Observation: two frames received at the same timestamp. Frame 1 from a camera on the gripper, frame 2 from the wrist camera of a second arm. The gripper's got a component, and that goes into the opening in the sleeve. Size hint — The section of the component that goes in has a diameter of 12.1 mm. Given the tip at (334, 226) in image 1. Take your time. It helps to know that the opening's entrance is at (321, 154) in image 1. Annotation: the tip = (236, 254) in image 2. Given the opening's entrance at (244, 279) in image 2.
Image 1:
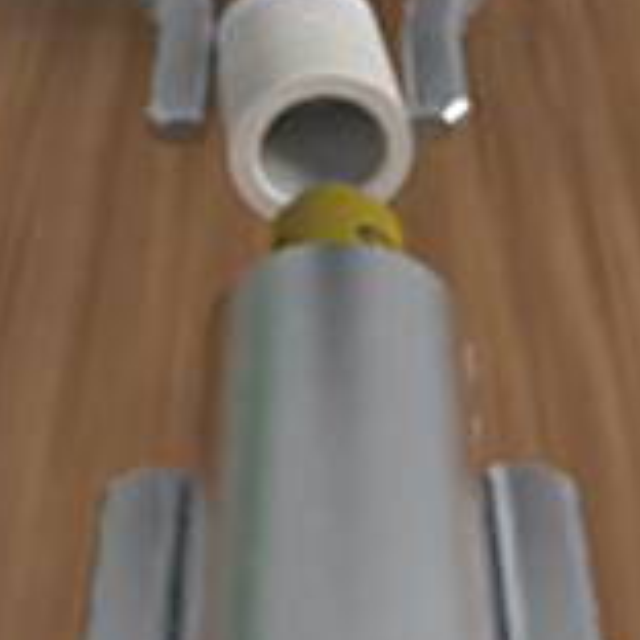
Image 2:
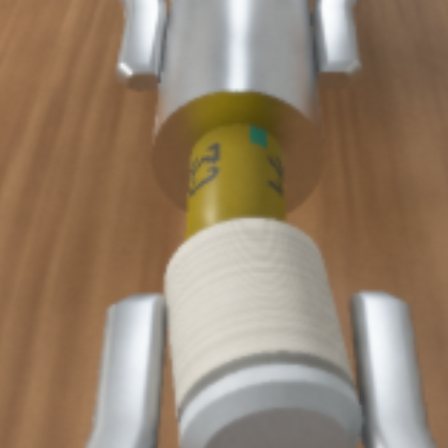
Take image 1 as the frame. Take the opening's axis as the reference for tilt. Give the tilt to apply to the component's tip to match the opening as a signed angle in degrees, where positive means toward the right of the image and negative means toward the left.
-7.0°
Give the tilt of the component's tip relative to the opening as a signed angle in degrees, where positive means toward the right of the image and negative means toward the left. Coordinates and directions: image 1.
+7.0°
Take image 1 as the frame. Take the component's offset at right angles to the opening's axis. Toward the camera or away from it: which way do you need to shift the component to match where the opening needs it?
Toward
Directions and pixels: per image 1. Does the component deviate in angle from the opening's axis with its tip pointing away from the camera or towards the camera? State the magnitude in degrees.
Away, 1.4 deg
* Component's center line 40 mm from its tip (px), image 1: (337, 547)
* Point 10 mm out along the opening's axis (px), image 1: (335, 213)
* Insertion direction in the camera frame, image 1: [-0.13, -0.69, 0.71]
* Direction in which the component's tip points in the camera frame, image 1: [-0.01, -0.69, 0.72]
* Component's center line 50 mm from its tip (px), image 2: (239, 34)
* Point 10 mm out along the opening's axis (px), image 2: (234, 220)
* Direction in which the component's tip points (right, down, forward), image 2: [0.01, 0.69, -0.72]
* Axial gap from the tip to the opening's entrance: 7.6 mm
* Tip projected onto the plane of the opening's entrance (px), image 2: (243, 299)
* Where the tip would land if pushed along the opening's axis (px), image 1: (324, 181)
